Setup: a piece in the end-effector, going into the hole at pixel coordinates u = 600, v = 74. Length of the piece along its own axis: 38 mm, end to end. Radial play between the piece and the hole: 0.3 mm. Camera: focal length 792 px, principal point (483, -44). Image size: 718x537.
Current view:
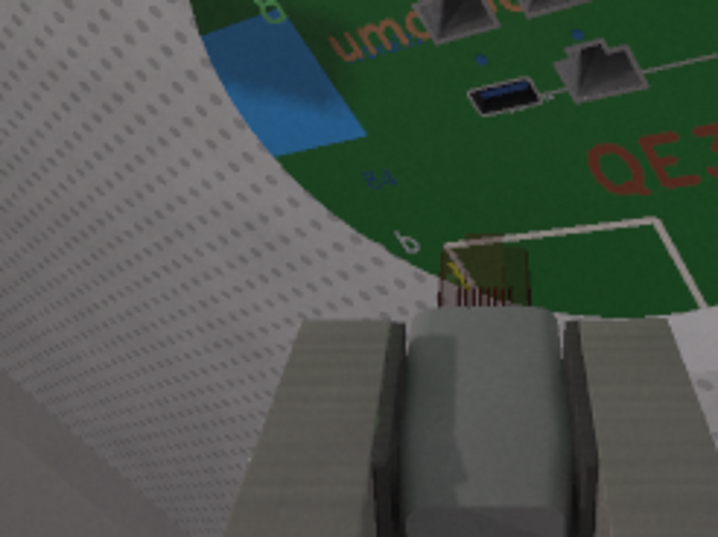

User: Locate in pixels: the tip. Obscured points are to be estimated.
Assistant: (484, 265)
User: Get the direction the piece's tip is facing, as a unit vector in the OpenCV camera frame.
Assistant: [0.00, -0.32, 0.95]
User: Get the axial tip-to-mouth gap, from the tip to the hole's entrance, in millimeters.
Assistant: 37 mm
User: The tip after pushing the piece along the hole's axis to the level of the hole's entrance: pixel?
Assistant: (552, 98)
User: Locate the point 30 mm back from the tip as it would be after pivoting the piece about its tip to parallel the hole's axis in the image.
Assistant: (392, 489)
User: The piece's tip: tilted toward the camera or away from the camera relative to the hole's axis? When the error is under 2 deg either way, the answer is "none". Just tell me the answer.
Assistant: away
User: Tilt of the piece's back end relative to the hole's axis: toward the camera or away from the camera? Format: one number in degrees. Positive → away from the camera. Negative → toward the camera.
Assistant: -16
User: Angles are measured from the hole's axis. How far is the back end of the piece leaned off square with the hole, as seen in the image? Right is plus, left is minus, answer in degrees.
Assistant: 16°
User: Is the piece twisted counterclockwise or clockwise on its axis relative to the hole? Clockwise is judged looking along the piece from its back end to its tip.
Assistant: clockwise
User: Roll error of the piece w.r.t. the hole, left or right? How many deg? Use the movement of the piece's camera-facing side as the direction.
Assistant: right, 28 deg
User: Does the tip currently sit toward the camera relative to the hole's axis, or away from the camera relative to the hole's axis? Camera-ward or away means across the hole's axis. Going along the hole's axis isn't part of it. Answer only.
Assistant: away
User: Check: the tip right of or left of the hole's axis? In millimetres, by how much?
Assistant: left, 6 mm
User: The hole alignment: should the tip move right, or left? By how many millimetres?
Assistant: right, 6 mm
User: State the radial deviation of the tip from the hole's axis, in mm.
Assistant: 11 mm
